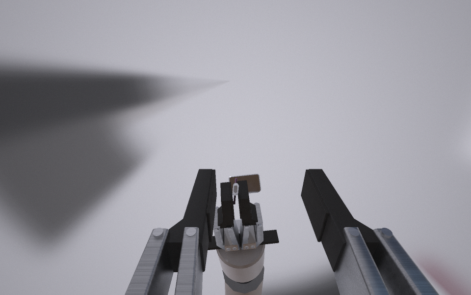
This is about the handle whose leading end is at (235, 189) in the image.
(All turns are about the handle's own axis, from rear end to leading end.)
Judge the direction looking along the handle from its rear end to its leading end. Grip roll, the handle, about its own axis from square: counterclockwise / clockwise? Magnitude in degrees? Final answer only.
10 deg counterclockwise

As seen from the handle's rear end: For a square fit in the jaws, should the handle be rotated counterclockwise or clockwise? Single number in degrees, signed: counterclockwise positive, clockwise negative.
-10
